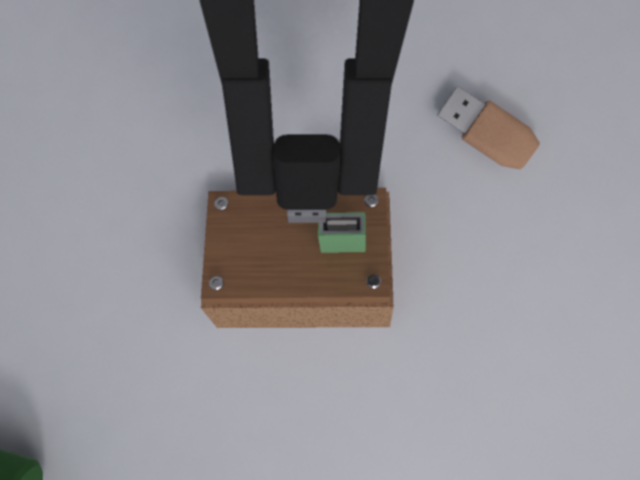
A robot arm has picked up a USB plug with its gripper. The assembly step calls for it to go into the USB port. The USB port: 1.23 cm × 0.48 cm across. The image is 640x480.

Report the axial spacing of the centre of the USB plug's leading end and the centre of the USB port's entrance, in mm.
10 mm

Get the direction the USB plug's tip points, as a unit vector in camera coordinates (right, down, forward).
[0.00, 0.45, 0.89]

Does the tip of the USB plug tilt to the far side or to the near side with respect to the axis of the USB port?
near side

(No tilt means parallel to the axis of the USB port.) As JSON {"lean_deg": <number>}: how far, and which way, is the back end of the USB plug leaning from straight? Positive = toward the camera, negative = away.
{"lean_deg": -6}

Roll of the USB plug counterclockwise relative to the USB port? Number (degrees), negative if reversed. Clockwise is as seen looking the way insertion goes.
1

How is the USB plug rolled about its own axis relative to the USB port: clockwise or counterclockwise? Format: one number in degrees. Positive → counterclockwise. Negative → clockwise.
1

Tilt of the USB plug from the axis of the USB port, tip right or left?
left

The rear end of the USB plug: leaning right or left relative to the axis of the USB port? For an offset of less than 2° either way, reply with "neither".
right

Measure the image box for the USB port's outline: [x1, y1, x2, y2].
[323, 216, 360, 231]

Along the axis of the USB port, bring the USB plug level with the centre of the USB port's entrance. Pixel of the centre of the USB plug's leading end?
[309, 228]

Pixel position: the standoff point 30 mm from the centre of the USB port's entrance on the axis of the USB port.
[339, 185]

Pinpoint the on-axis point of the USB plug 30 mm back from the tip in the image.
[306, 163]

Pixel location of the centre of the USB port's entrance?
[341, 224]

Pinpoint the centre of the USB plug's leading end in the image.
[306, 216]

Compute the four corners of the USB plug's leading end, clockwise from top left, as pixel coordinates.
[287, 210], [325, 210], [326, 223], [287, 223]
